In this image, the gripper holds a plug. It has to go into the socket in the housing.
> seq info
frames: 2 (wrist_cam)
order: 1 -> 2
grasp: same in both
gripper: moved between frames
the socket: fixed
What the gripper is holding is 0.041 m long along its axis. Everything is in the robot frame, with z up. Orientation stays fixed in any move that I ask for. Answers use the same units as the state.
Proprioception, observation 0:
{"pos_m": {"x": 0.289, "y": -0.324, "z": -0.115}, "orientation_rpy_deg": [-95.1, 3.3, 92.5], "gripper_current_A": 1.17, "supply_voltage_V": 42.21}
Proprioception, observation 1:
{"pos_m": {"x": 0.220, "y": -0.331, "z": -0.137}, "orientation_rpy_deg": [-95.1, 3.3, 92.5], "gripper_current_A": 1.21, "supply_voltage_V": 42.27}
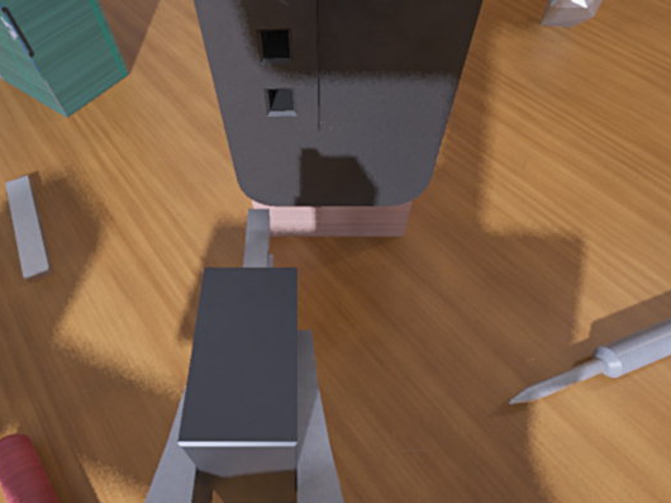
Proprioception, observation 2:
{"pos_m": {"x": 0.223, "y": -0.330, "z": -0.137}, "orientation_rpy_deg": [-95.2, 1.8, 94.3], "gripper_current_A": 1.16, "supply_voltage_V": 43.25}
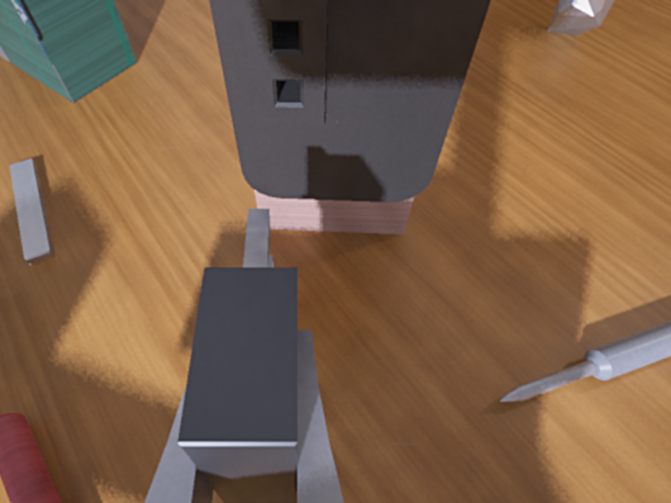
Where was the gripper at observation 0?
{"x": 0.289, "y": -0.324, "z": -0.115}
